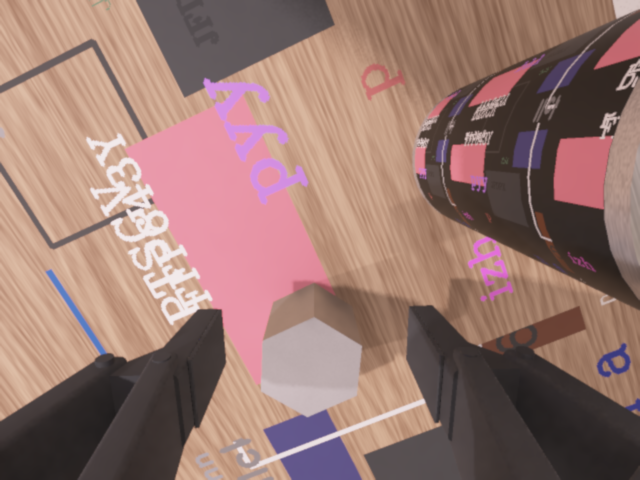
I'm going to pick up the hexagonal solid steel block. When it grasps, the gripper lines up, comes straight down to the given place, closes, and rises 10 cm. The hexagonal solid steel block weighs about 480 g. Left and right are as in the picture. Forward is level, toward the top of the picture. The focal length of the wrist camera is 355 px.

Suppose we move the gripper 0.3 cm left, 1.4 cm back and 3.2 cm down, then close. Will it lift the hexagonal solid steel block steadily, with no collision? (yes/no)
yes

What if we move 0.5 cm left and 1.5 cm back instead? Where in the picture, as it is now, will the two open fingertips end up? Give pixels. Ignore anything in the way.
(213, 372) and (392, 369)
